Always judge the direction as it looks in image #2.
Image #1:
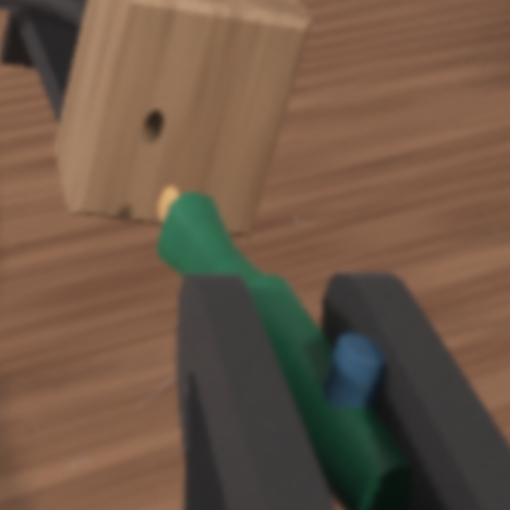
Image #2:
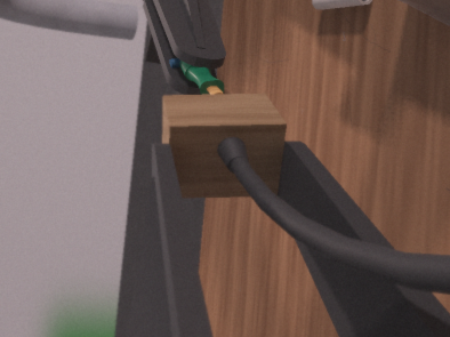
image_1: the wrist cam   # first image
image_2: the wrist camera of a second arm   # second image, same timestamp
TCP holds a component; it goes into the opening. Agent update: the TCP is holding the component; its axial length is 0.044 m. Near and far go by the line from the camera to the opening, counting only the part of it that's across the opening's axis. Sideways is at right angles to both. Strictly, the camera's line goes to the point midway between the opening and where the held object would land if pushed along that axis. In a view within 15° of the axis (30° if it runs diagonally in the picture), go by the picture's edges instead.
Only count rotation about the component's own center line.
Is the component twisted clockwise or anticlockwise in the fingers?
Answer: Anticlockwise
